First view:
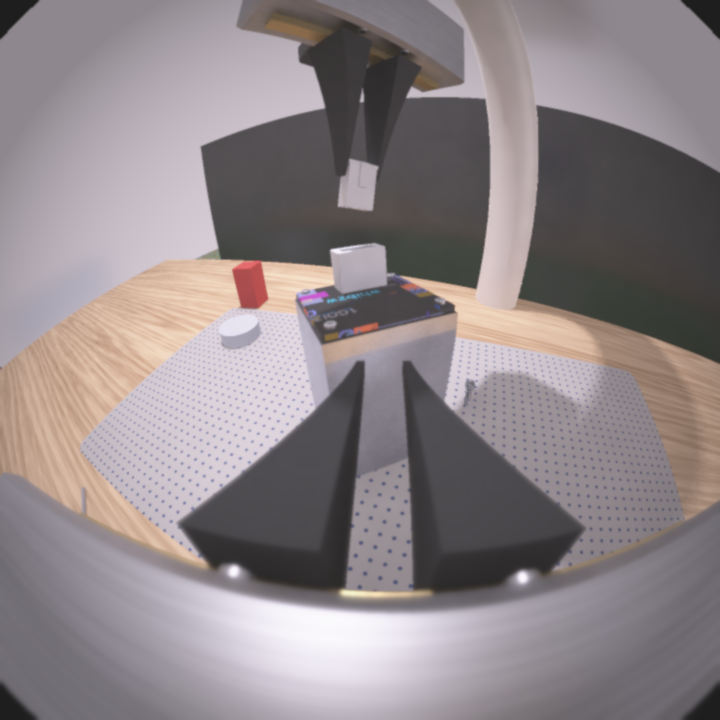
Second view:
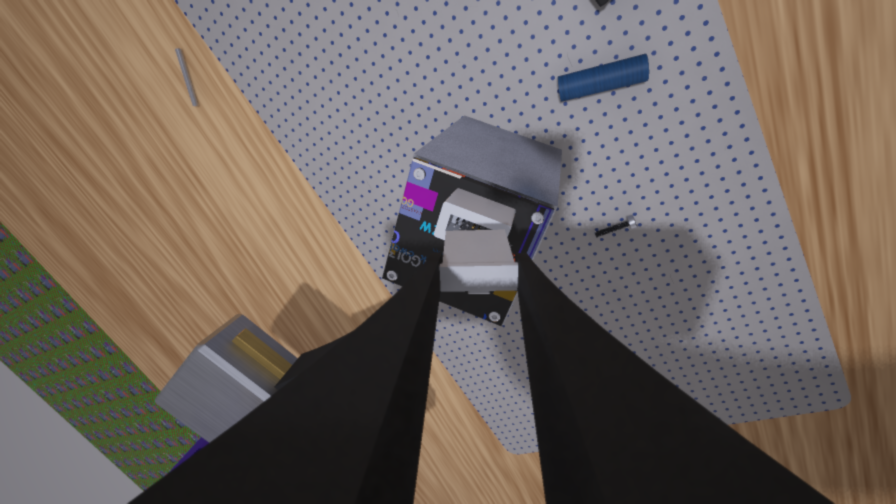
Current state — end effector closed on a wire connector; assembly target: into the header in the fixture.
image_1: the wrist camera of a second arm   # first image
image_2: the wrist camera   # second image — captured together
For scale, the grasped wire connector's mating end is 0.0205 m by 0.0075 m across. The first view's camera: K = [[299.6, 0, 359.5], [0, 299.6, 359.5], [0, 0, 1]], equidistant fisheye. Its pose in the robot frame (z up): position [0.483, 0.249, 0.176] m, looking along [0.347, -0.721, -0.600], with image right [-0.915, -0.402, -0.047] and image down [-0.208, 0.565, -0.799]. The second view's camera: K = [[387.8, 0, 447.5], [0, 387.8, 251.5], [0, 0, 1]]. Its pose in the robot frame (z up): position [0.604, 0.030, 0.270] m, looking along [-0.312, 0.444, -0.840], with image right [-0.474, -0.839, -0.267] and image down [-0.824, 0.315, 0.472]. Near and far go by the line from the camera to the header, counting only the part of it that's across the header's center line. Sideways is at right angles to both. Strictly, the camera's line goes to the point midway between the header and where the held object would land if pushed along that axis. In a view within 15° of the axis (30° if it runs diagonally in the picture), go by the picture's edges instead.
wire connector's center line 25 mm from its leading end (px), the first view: [359, 169]
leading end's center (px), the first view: [355, 208]
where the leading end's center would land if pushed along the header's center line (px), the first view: [358, 245]

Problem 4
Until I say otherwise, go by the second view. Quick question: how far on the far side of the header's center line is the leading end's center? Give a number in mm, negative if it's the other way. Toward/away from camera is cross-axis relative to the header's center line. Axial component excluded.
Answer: -7.5

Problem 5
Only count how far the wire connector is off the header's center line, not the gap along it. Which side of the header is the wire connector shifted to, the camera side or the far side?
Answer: The camera side, 7.5 mm.
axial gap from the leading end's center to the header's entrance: 23.4 mm
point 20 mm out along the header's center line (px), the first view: [354, 215]

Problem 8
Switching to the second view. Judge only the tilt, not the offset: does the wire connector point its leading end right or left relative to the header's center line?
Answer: left

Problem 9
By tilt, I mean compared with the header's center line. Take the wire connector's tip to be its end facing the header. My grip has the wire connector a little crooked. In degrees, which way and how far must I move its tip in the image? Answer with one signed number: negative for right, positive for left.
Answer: -11.6°

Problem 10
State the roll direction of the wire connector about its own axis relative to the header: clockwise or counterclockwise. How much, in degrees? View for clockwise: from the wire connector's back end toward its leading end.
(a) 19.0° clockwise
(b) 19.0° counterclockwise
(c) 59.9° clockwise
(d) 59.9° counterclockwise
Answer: b

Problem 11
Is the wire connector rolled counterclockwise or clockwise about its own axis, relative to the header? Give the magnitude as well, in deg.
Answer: counterclockwise, 19.0°
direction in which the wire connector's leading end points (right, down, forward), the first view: [-0.10, 0.91, 0.41]
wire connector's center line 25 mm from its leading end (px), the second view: [478, 272]
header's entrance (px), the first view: [357, 248]
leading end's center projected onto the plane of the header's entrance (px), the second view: [485, 219]

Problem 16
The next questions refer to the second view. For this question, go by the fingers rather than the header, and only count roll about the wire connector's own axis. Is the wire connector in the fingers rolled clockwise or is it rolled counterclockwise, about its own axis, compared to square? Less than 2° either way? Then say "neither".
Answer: neither
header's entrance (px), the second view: [471, 231]
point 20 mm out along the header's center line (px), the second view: [461, 249]
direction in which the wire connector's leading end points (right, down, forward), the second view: [0.03, -0.41, 0.91]
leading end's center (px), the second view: [475, 239]

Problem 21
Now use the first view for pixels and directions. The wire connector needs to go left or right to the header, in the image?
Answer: Left

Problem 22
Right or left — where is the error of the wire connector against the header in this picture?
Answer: Right
